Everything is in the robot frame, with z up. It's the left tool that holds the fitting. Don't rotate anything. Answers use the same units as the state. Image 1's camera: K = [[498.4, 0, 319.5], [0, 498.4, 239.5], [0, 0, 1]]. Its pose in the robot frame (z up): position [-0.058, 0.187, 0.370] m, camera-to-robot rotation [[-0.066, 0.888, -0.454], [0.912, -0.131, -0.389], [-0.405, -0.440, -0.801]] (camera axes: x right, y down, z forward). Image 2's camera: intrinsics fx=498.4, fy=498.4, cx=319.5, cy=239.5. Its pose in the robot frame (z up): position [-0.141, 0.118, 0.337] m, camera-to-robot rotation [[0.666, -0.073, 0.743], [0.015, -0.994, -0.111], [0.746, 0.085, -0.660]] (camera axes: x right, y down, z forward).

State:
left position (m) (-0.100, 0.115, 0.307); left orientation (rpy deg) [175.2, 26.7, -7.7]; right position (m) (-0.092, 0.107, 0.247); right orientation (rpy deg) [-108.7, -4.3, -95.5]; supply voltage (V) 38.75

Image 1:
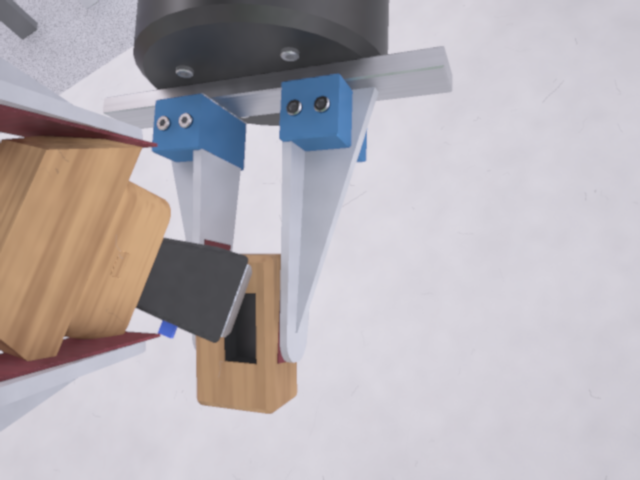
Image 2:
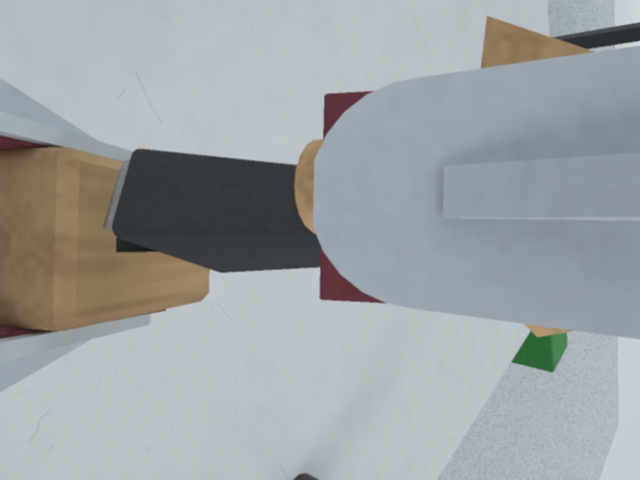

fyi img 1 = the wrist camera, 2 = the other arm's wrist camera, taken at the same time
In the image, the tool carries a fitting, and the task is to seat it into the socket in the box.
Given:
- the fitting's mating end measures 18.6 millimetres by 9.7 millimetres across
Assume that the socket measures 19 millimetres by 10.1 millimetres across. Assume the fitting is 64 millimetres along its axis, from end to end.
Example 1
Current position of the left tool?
(-0.100, 0.115, 0.307)
